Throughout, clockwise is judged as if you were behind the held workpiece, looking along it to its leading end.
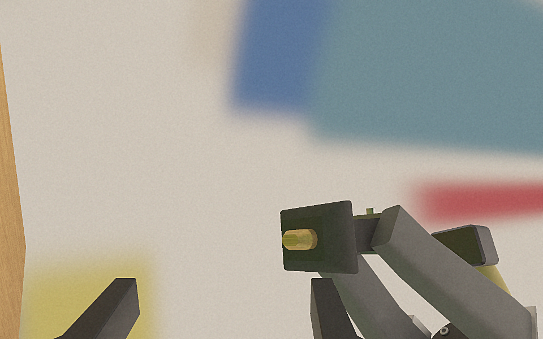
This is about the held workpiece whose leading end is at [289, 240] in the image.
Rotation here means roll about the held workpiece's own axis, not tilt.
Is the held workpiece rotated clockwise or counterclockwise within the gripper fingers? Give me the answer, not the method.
Counterclockwise
